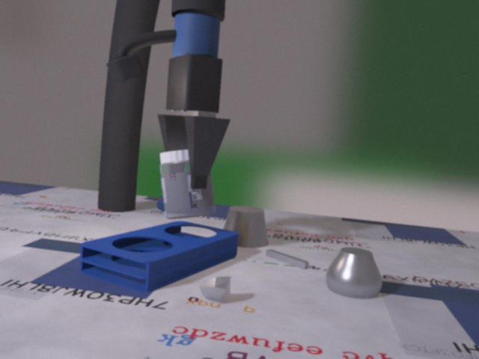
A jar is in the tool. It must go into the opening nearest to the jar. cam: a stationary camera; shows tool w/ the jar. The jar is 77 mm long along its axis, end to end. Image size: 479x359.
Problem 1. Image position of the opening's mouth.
(190, 231)

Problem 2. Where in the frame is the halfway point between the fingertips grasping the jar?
(186, 183)

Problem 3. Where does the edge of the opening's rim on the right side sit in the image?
(216, 232)

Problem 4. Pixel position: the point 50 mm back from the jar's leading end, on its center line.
(186, 173)

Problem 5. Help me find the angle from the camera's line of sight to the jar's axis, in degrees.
86°

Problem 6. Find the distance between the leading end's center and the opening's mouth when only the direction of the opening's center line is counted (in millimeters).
16.3 mm

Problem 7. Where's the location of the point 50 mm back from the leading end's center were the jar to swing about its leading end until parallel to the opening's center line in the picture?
(193, 174)

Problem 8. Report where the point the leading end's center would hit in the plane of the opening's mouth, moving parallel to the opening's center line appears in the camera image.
(189, 229)

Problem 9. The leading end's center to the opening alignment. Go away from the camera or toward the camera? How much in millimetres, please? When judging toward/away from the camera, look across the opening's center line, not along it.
Unclear from this view: somewhere between 13.0 mm toward and 8.0 mm away. I'd look again from closer, or from another side.

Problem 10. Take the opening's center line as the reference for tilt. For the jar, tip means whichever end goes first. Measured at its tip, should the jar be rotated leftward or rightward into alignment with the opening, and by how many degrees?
Leftward, 10°

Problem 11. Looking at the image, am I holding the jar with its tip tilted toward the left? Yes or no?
No

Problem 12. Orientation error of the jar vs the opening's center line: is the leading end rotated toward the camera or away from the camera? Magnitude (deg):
Toward, 7°
